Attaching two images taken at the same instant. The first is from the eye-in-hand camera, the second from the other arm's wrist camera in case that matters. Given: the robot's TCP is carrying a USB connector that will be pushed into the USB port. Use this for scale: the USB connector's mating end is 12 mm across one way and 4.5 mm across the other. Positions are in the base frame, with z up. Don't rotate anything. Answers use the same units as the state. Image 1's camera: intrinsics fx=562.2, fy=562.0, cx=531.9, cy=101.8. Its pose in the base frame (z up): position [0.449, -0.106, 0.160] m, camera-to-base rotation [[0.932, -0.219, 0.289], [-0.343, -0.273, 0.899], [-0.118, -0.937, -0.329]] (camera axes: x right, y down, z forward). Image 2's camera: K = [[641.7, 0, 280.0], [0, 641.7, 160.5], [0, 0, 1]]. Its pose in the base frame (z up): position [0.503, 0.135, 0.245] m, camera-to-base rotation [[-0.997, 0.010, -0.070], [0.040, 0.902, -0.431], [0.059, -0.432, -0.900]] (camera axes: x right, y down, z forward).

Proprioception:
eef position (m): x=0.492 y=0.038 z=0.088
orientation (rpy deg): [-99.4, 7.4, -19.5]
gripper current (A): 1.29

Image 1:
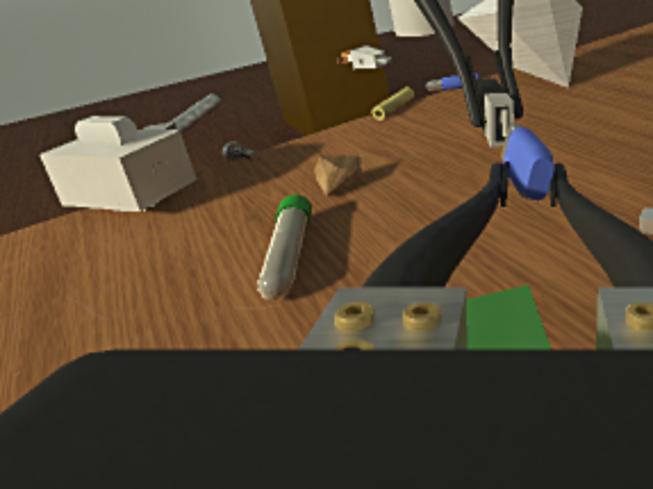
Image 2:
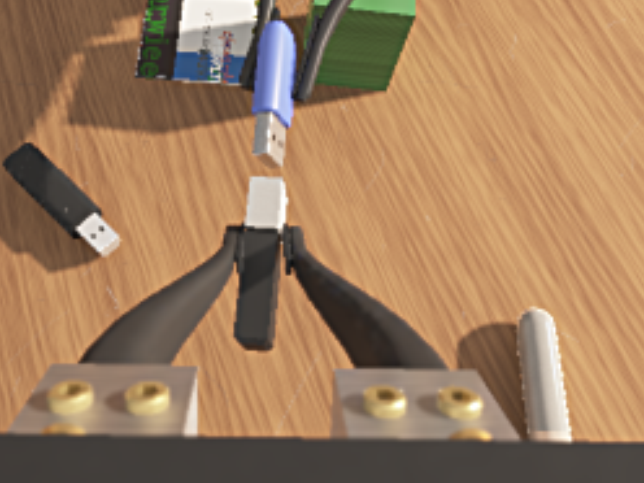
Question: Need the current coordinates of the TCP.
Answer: x=0.492 y=0.038 z=0.088
